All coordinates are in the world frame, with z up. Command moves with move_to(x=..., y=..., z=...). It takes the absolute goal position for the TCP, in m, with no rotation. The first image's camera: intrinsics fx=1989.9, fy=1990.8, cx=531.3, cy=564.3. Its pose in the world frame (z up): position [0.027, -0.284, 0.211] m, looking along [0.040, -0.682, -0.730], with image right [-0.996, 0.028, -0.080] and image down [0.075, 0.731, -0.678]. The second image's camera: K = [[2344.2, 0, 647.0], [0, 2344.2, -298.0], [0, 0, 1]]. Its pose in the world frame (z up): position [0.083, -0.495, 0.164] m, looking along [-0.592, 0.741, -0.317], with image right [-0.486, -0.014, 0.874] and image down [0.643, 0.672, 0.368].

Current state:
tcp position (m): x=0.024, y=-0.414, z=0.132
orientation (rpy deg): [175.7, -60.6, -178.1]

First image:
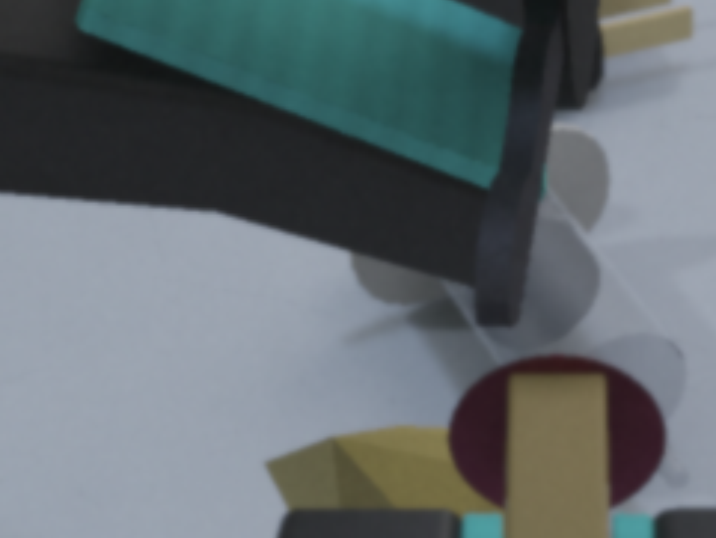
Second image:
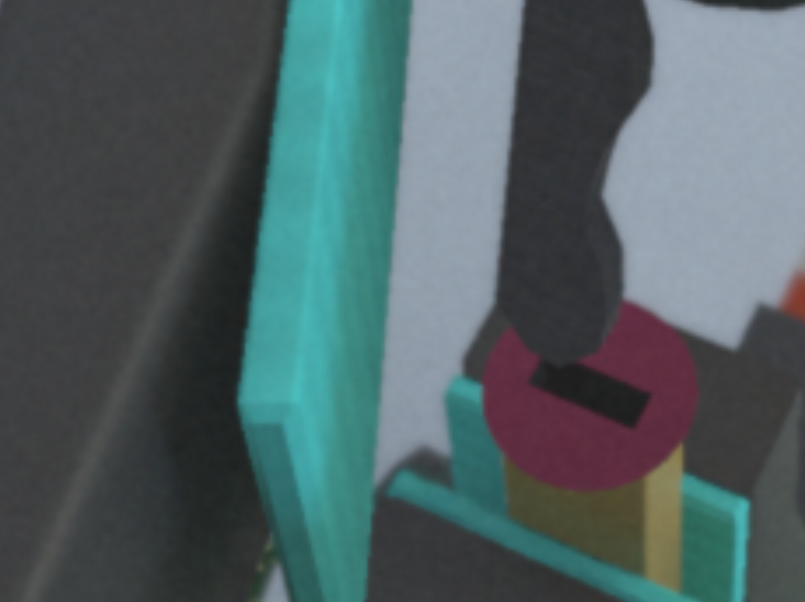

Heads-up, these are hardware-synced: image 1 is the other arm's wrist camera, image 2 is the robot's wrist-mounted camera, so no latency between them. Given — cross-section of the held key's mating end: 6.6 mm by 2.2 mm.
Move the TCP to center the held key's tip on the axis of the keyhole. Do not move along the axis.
move_to(x=0.020, y=-0.414, z=0.132)

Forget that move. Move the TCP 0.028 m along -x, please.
move_to(x=-0.004, y=-0.414, z=0.132)

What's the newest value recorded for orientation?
[175.7, -60.6, -178.1]
